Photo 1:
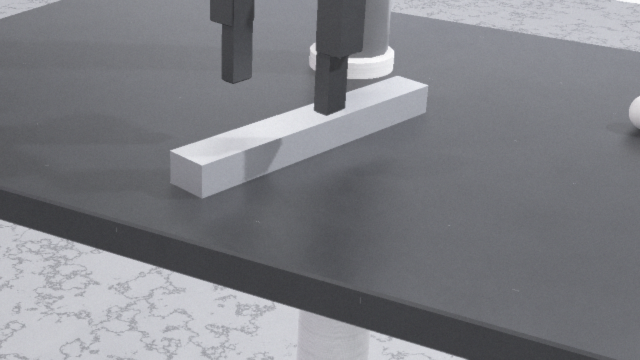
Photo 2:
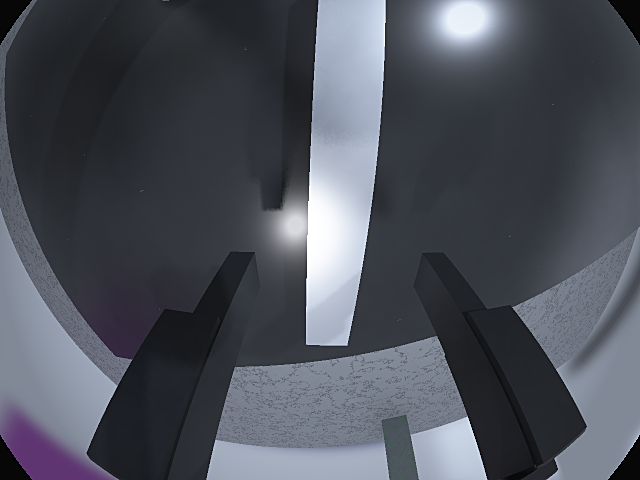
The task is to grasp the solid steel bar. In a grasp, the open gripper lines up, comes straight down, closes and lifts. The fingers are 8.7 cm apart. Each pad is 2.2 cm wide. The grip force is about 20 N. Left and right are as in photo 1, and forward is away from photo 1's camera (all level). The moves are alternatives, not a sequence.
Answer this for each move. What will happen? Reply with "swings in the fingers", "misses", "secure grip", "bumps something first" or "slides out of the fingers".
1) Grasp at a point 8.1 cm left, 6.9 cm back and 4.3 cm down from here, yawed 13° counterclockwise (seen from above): slides out of the fingers
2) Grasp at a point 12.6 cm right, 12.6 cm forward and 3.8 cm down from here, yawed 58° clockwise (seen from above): slides out of the fingers
